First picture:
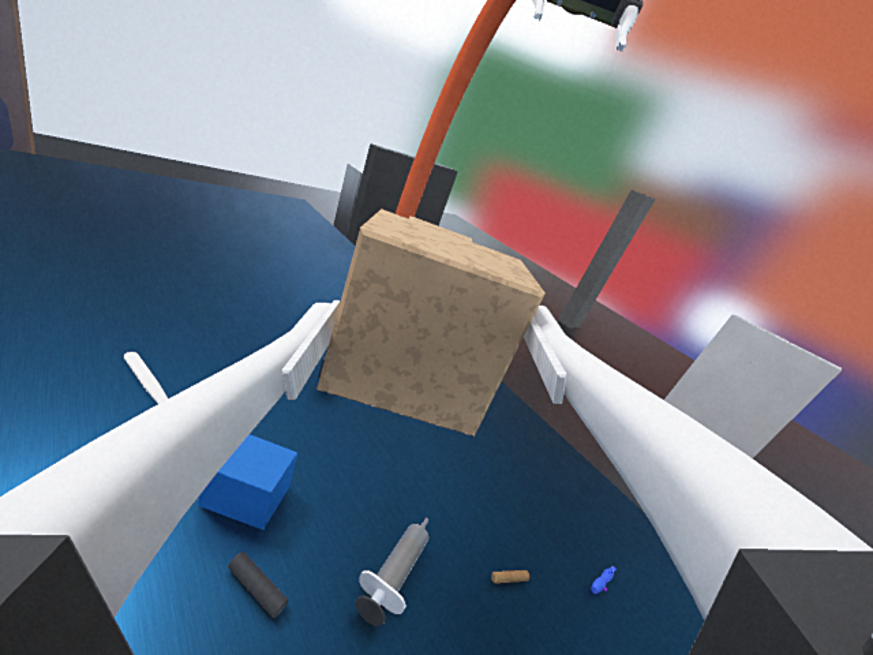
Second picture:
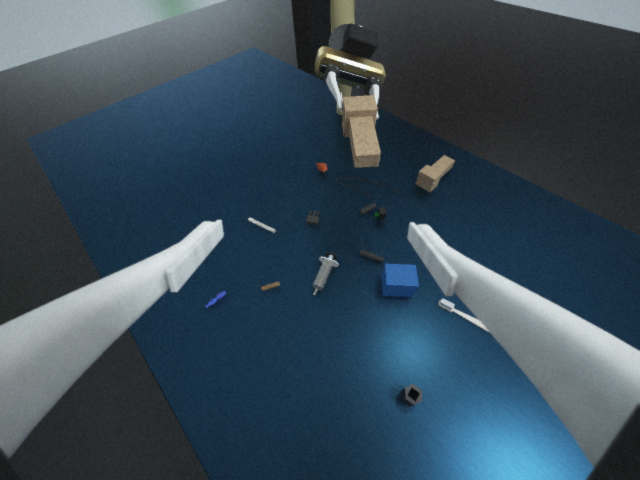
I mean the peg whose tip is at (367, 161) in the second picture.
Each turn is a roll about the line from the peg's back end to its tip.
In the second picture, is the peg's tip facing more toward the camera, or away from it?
Toward

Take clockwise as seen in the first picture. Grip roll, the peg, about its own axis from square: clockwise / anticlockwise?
Clockwise

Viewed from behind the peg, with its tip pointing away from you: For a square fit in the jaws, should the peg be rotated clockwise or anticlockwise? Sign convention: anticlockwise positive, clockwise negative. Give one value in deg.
19
